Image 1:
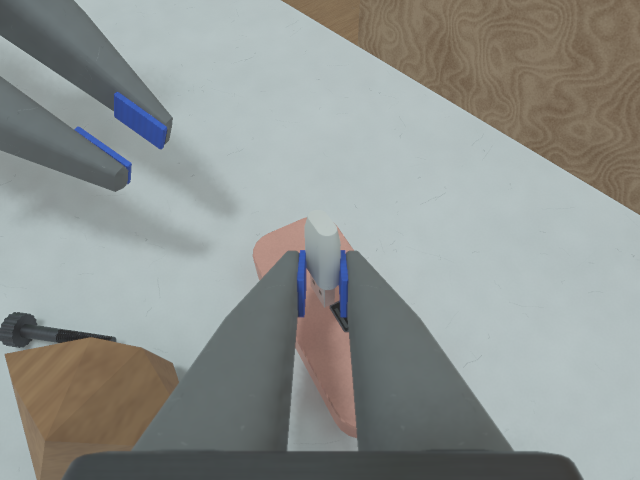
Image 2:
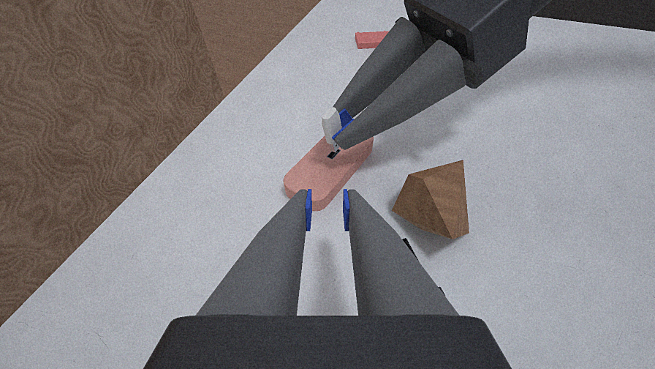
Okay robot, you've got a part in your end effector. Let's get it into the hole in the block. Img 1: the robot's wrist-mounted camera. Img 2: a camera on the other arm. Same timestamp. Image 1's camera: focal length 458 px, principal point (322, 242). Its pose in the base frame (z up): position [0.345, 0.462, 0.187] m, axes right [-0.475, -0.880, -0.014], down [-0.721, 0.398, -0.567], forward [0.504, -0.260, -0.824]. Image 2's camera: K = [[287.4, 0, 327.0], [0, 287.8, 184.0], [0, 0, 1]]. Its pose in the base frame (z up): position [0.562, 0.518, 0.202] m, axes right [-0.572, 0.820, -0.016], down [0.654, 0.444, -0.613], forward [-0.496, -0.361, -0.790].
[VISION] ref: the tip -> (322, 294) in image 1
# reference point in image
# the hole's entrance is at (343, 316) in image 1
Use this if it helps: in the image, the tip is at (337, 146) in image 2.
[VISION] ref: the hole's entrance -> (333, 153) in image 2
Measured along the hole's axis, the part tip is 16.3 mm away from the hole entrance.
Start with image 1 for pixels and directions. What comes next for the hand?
Swing the part's top 10.2 degrees closer to the camera, pivoting on its tip. Shift the part 8.4 mm right and 1.1 mm closer to the camera. Then push it straight in.
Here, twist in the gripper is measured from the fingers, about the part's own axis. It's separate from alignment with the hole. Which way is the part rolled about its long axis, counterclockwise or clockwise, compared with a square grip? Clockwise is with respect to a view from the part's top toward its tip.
counterclockwise
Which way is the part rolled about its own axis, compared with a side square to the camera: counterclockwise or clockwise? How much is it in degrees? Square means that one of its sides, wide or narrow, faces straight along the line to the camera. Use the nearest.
counterclockwise, 26.8 degrees
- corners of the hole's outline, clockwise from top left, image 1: (330, 306), (341, 301), (356, 325), (345, 331)
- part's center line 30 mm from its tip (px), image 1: (322, 238)
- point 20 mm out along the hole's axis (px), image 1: (344, 292)
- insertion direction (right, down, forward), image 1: [0.01, 0.57, 0.82]
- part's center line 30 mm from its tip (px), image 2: (330, 120)
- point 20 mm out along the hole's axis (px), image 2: (333, 136)
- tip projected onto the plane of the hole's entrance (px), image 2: (336, 160)
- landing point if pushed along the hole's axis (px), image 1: (322, 313)
